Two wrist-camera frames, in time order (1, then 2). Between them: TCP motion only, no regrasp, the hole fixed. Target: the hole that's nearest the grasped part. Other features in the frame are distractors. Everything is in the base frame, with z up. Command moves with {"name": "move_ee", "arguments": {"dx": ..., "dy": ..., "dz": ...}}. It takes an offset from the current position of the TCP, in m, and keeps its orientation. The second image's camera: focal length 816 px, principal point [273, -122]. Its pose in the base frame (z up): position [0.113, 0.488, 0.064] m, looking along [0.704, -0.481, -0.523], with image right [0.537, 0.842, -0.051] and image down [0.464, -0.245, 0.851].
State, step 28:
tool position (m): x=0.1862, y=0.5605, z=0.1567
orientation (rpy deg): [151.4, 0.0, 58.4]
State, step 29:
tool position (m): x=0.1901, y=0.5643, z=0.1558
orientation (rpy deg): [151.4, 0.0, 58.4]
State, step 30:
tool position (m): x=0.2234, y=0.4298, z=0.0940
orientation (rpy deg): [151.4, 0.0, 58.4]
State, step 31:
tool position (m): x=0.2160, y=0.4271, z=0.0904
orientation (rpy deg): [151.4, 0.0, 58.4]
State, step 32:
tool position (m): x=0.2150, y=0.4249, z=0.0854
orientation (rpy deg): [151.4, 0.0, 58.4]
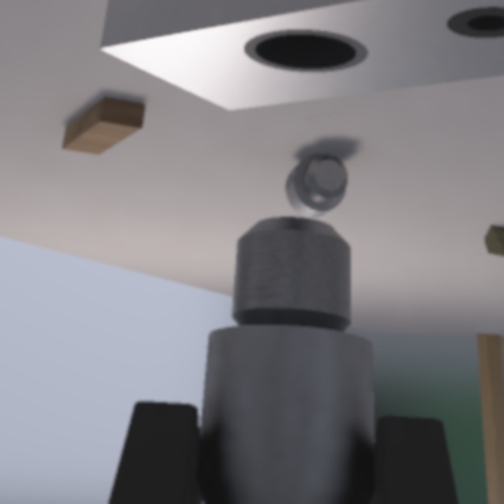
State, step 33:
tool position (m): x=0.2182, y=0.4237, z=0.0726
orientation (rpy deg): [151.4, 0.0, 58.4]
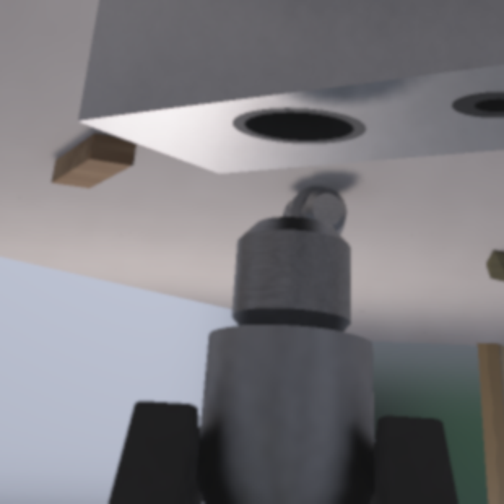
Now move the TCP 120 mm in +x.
{"name": "move_ee", "arguments": {"dx": 0.1200, "dy": 0.0000, "dz": 0.0000}}
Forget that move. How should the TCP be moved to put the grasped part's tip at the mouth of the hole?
{"name": "move_ee", "arguments": {"dx": -0.0015, "dy": 0.0011, "dz": -0.0136}}
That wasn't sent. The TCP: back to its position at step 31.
{"name": "move_ee", "arguments": {"dx": -0.0022, "dy": 0.0034, "dz": 0.0178}}
